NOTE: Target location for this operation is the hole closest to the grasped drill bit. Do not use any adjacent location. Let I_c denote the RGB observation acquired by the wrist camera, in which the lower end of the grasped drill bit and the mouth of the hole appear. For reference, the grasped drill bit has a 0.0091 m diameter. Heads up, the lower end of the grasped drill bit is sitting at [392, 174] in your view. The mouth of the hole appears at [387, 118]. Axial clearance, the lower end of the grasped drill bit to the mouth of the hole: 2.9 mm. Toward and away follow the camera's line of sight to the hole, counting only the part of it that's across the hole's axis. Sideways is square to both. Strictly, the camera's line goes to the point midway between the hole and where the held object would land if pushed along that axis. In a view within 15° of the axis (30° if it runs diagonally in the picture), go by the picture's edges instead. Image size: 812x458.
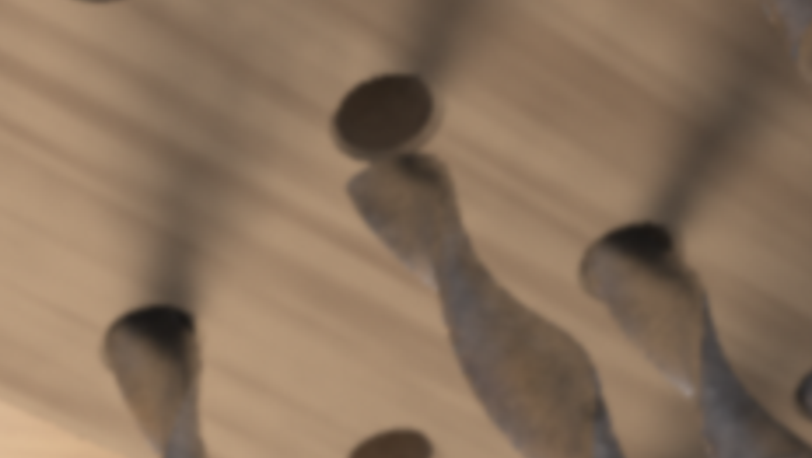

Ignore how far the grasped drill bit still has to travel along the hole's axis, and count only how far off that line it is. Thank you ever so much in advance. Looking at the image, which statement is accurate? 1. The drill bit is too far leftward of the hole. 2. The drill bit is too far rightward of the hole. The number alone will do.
1
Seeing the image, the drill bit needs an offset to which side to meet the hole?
The right
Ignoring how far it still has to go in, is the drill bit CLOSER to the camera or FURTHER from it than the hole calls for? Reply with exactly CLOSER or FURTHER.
FURTHER
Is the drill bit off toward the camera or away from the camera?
away from the camera
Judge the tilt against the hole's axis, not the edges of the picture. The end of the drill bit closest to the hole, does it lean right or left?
It leans left.
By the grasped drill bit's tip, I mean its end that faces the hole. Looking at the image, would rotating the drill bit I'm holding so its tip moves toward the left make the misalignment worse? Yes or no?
Yes
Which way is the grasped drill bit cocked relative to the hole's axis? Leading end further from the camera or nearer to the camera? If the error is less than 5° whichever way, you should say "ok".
ok
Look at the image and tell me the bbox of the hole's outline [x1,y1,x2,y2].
[337, 78, 437, 157]
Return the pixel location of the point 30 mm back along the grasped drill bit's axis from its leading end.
[567, 426]
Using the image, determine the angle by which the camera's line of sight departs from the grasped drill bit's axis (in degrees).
45°
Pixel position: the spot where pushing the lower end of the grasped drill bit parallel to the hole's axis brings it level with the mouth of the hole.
[380, 153]
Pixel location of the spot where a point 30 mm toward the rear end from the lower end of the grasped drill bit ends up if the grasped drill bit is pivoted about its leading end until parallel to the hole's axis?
[538, 447]
